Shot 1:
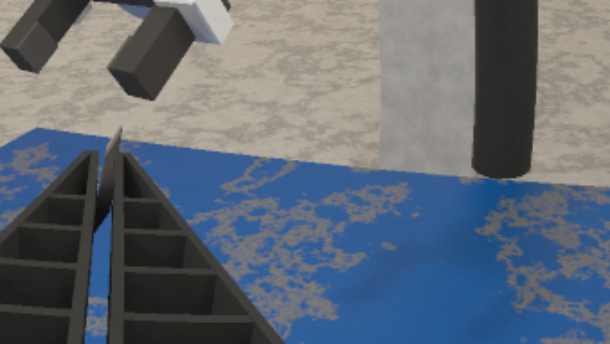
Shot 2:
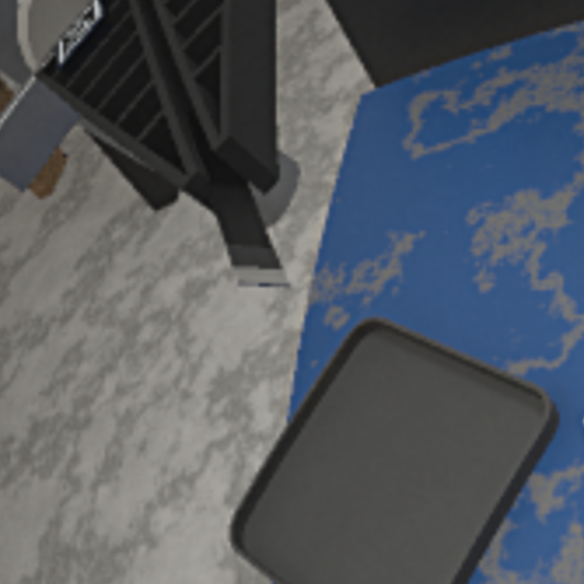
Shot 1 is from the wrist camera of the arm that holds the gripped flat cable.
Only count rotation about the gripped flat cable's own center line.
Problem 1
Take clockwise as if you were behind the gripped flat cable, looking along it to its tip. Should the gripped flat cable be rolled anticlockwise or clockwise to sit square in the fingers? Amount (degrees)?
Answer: 29 deg anticlockwise

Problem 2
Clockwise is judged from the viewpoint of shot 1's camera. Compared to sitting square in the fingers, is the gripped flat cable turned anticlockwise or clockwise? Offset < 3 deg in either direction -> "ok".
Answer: clockwise

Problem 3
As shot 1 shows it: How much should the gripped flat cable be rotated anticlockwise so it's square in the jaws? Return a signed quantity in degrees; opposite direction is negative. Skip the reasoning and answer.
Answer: 29

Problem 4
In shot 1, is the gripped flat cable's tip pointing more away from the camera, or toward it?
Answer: away
